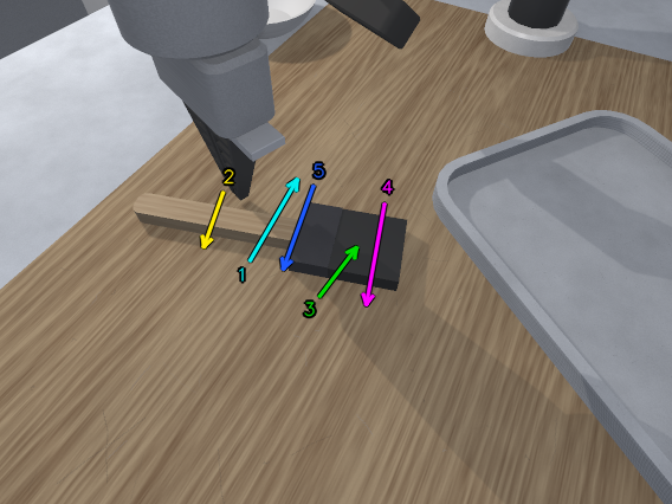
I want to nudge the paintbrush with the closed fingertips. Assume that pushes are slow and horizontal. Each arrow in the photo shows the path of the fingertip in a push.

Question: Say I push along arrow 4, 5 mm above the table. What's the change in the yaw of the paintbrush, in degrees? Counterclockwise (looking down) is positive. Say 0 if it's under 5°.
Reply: -35
